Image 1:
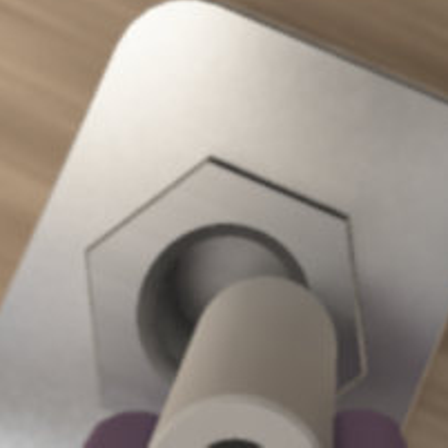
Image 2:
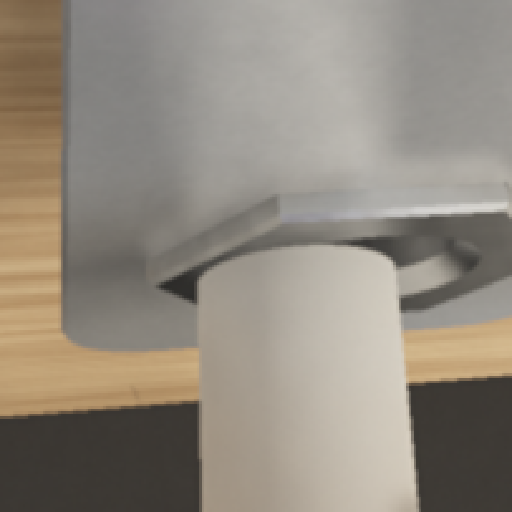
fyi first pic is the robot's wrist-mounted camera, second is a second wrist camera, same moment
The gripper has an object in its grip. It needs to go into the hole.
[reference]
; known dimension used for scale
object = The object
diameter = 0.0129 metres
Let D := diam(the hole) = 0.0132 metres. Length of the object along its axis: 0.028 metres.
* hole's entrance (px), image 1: (224, 313)
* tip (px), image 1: (265, 347)
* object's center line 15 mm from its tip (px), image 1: (251, 414)
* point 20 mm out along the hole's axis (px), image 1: (194, 383)
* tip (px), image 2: (297, 279)
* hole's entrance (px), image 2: (362, 272)
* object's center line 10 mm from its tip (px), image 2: (306, 436)
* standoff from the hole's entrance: 1 mm
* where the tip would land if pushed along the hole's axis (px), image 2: (296, 271)
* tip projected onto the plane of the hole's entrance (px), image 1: (265, 346)
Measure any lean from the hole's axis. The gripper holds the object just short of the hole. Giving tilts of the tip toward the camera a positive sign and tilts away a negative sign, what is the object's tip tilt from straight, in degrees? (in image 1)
+3°
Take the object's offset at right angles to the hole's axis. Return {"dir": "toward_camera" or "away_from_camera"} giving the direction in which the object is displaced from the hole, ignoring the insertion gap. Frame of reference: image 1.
{"dir": "away_from_camera"}
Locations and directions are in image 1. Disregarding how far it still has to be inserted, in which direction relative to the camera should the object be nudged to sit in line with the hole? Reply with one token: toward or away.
toward
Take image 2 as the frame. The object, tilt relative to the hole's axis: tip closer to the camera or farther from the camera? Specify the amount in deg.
farther, 3°
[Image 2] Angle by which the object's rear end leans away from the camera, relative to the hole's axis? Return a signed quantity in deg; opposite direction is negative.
-3
